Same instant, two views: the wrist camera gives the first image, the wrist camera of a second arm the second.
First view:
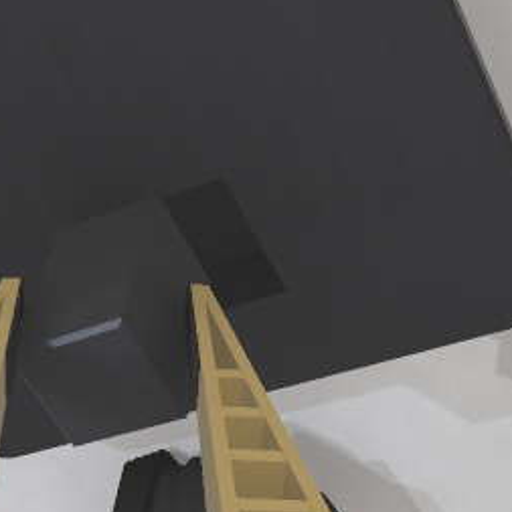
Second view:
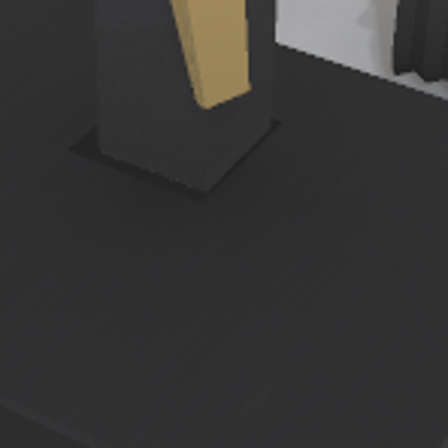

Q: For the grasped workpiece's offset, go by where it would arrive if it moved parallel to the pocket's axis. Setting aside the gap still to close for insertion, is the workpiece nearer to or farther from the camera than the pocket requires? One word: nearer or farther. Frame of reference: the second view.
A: nearer
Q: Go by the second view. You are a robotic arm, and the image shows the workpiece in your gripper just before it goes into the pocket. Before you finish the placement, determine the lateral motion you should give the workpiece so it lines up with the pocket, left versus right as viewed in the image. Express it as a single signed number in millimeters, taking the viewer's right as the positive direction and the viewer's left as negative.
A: -1.5 mm
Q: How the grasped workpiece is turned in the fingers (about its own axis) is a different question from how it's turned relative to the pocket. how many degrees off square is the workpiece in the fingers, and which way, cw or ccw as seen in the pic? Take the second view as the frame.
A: 31.1° ccw
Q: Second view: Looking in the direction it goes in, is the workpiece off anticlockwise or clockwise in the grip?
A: anticlockwise
